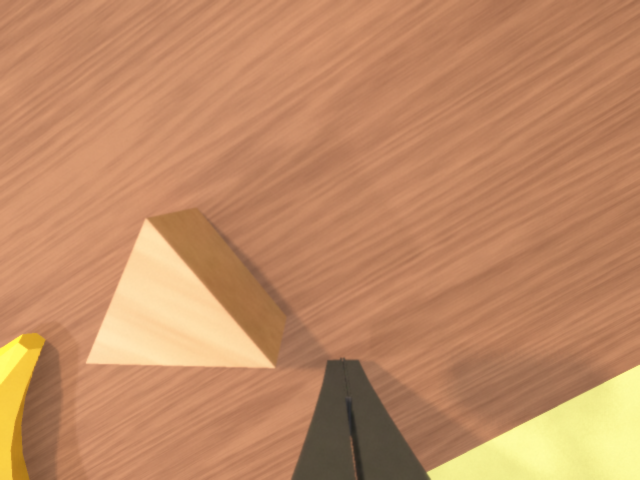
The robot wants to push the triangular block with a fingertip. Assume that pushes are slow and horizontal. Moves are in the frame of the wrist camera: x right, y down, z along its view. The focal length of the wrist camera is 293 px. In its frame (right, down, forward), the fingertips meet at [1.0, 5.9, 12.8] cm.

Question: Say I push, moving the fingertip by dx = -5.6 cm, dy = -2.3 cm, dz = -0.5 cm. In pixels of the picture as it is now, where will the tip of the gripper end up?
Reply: [209, 325]

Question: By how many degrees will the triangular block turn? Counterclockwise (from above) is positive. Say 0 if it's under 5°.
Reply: 0
